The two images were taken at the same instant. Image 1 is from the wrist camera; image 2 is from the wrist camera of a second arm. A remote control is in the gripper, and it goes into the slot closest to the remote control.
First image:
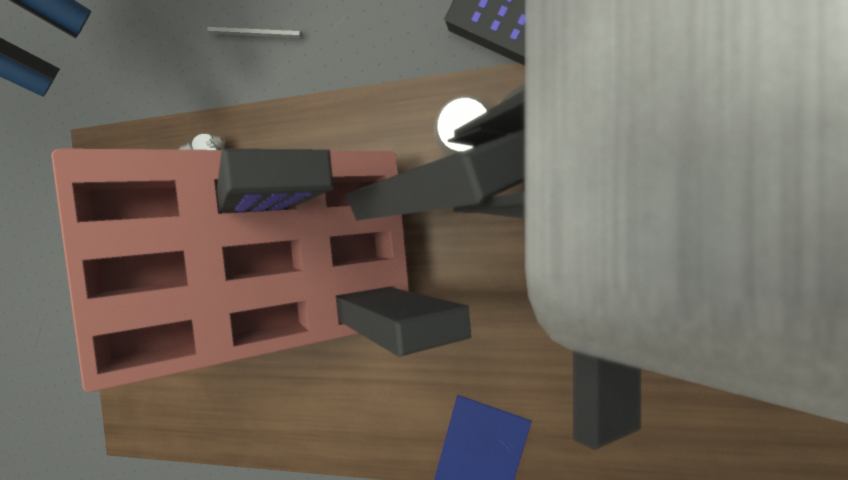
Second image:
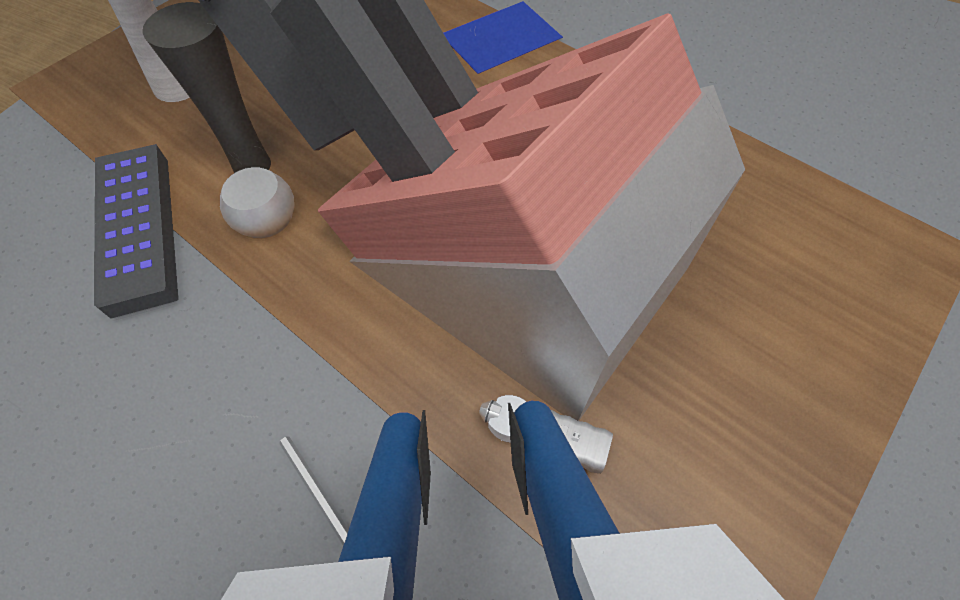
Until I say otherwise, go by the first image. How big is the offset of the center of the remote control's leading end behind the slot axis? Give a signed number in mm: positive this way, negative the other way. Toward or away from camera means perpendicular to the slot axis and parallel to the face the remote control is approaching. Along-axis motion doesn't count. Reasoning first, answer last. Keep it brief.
The first image: tip at [379, 196], slot at [357, 190]
The second image: tip at [343, 134], slot at [367, 179]
Let g be the gap along the axis, d the offset away from the first image's camera, and s the offset downward in the first image
s ≈ 6.0 mm
In the first image it looks 9.1 mm out along the axis: 0.34 g + 0.94 d - 0.04 s = 9.1
In the second image it looks 22.3 mm out along the axis: 0.98 g + 0.14 d + 0.11 s = 22.3
Solving: g = 21.8 mm, d = 2.1 mm
Final answer: 2.1

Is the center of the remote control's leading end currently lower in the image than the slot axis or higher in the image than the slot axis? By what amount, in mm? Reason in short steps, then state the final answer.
Tip at [379, 196], slot at [357, 190]
Gap along the axis ≈ 21.7 mm
Pushed straight in, it lands at [364, 200]
Its miss has a component of 11.2 px toward the bottom of the picture
Scale that way ≈ 1.88 px/mm
Offset = 11.2 / 1.88 = 6.0 mm
Final answer: lower, 6.0 mm

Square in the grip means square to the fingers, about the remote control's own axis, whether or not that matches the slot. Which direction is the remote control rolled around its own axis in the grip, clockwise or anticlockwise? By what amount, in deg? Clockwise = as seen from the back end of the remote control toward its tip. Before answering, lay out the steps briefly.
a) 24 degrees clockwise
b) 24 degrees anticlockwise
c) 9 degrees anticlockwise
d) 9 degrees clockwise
Across its tip, its midline runs from [375, 185] to [383, 206]
Square in the fingers, that would run from [379, 185] to [379, 207]
So it's rolled about 24° anticlockwise
Final answer: b

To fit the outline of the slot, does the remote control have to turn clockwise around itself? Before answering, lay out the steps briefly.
Across its tip, its midline runs from [375, 185] to [383, 206]
Matched to the slot, that would run from [378, 185] to [380, 207]
So it's rolled about 18° anticlockwise
Final answer: yes
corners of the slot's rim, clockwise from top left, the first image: [323, 176], [385, 175], [388, 203], [326, 207]
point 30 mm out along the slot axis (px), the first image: [378, 183]
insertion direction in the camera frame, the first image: [-0.48, 0.00, 0.88]
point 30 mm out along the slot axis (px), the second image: [326, 124]
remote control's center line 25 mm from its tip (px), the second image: [308, 85]
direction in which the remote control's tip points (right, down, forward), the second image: [0.52, 0.73, 0.45]
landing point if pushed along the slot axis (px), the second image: [372, 173]
